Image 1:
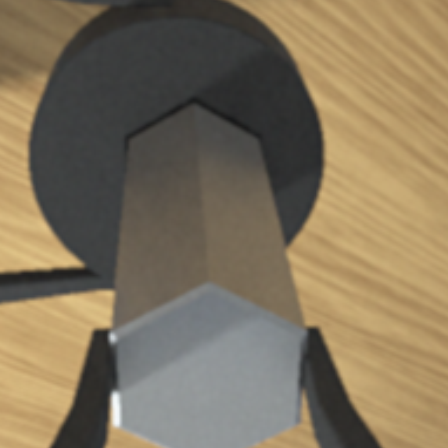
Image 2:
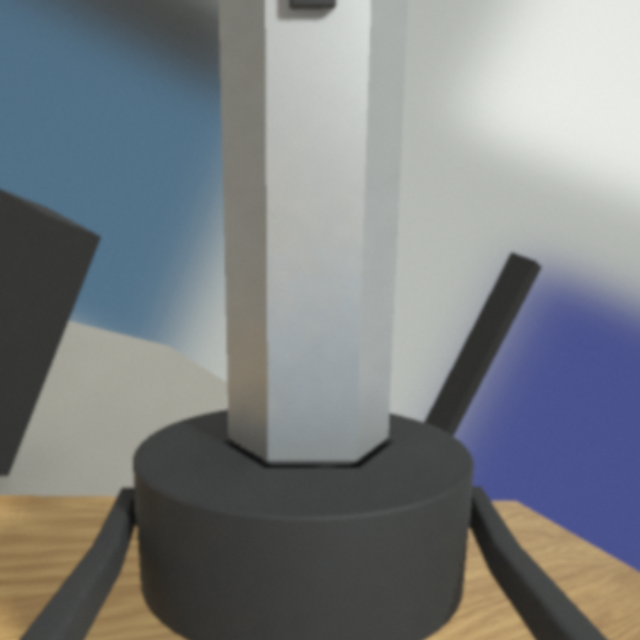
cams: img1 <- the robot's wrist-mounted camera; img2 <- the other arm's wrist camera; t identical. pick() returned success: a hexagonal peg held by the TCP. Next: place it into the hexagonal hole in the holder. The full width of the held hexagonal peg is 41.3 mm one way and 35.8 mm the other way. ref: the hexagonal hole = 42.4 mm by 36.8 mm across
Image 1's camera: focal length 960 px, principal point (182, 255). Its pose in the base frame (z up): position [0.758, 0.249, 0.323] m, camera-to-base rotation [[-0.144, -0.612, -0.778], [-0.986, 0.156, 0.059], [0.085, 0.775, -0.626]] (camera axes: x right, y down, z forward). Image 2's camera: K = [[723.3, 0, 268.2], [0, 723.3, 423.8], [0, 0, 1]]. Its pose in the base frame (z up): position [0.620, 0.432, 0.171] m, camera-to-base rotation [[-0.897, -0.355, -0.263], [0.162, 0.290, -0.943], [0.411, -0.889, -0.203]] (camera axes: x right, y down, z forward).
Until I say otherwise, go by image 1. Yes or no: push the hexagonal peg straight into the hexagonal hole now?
Yes. It's lined up and straight, so guide it straight in.
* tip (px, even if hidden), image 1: (193, 172)
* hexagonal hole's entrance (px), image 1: (193, 171)
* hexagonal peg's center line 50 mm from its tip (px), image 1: (198, 249)
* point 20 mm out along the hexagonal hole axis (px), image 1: (195, 199)
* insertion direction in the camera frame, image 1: [-0.02, -0.45, 0.90]
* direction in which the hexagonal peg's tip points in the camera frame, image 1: [-0.02, -0.45, 0.90]
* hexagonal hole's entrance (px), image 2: (308, 441)
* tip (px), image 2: (308, 441)
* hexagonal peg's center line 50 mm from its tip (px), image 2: (310, 243)
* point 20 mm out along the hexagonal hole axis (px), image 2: (309, 366)
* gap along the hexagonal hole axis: 0.2 mm
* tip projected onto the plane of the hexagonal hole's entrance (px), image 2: (308, 441)
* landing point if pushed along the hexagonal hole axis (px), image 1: (193, 171)
